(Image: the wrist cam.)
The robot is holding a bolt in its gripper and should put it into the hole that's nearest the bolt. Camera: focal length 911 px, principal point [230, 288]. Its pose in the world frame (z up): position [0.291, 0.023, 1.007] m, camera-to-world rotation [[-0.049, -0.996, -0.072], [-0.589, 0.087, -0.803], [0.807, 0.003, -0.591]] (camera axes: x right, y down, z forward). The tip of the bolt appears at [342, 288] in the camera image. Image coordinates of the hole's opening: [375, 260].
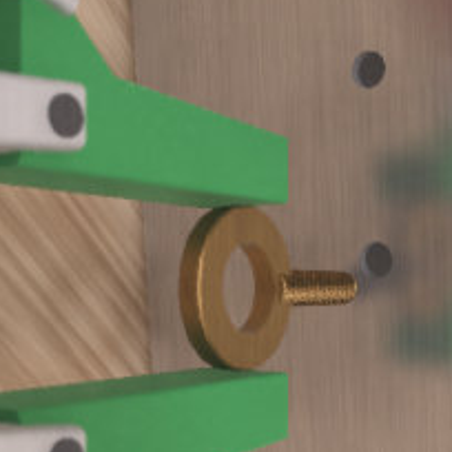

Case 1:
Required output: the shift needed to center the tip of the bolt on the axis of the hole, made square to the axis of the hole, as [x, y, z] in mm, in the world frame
[4.8, 0.0, 6.3]
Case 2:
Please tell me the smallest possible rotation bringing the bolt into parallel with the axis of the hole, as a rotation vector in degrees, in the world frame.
[-1, 0, 5]
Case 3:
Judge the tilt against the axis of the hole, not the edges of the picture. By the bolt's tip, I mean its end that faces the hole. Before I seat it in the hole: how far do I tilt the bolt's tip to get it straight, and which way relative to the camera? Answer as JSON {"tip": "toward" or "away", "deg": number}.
{"tip": "toward", "deg": 2}
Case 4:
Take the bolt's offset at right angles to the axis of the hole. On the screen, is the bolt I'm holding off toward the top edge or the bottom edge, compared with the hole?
bottom
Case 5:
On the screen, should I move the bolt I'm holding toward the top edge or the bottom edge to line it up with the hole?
top
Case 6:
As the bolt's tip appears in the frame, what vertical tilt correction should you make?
Tip tilted up
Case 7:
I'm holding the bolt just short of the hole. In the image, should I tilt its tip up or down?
Up
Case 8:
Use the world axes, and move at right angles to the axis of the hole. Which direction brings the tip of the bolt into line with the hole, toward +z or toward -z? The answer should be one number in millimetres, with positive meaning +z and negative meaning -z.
+6
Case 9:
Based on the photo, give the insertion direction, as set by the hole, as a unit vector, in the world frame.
[0.00, -1.00, 0.00]
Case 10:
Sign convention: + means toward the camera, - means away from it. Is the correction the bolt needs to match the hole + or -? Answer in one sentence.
The correction is +.
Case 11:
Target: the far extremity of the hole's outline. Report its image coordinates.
[359, 262]
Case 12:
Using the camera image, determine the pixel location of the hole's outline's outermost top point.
[372, 241]
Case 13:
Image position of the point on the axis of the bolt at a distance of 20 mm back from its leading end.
[281, 288]
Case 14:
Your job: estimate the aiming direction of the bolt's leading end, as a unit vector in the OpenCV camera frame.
[0.58, 0.00, 0.82]
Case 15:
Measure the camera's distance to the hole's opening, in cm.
15.7 cm
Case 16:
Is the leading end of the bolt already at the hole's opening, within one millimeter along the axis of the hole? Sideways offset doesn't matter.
yes
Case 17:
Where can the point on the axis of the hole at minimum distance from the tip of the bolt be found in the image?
[374, 260]
